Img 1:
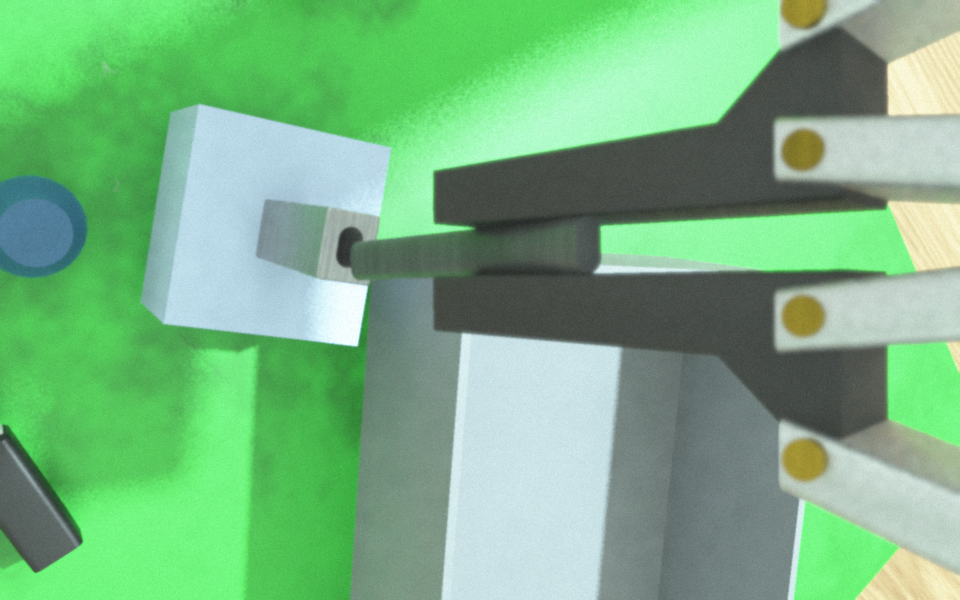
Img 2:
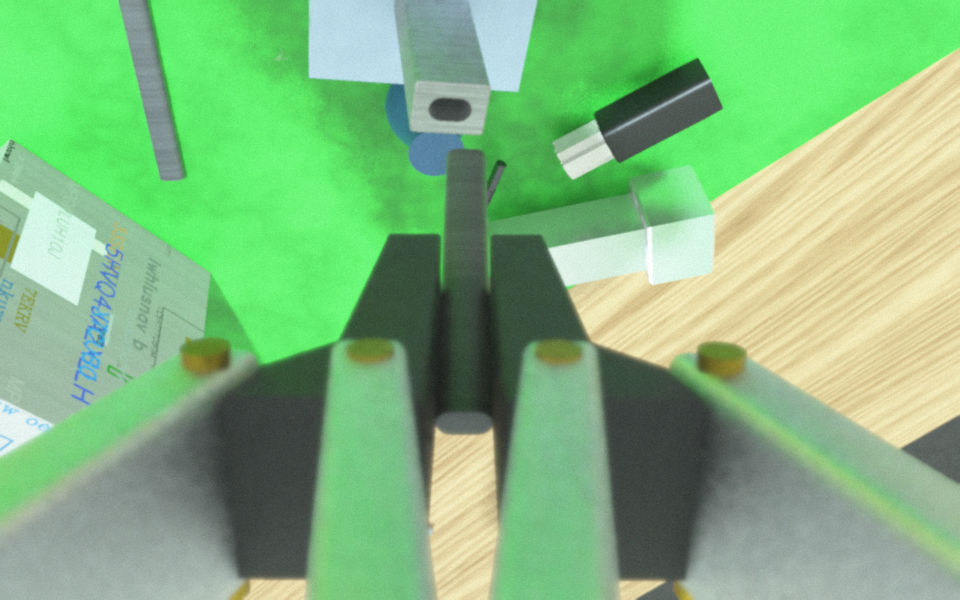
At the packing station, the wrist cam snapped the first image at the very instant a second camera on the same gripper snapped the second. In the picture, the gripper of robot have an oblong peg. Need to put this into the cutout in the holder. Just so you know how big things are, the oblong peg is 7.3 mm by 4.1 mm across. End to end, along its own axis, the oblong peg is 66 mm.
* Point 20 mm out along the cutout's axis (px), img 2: [462, 173]
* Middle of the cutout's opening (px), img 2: [450, 109]

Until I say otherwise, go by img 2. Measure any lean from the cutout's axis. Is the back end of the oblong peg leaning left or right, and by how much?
Left, 6.1°
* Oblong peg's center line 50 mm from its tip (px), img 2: [464, 341]
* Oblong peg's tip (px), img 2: [466, 158]
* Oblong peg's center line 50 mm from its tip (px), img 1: [516, 249]

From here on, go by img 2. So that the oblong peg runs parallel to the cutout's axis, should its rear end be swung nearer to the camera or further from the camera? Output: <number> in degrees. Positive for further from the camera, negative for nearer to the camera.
+6.4

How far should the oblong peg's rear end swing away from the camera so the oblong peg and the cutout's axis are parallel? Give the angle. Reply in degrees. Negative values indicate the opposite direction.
+6.4
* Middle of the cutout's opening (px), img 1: [349, 247]

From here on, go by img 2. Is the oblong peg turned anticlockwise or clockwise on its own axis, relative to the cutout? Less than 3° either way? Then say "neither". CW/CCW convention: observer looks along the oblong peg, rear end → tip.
Anticlockwise

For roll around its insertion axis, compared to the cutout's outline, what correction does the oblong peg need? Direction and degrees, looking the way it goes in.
Clockwise 7.6°
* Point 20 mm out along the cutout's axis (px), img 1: [387, 256]
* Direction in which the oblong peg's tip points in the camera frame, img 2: [-0.01, -0.63, 0.77]
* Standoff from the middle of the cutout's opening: 12.7 mm
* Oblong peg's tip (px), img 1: [360, 261]
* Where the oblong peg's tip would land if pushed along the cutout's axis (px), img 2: [458, 119]

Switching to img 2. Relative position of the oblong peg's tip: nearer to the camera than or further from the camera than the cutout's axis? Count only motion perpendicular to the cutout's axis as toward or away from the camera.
Further

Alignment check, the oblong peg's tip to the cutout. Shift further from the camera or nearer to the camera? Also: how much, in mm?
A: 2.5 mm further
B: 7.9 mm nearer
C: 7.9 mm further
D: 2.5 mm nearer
D
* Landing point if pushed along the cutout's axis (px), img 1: [338, 255]

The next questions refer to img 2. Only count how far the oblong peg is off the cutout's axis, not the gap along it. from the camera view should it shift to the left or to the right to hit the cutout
to the left

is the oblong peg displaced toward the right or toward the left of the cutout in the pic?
toward the right

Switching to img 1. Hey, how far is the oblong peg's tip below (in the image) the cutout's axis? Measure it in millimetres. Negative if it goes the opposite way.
+2.0

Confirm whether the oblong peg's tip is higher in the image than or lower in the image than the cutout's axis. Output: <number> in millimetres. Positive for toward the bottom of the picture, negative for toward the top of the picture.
+2.0

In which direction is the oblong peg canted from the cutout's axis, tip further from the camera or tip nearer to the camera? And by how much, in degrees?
Nearer, 3.7°

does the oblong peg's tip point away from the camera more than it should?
no
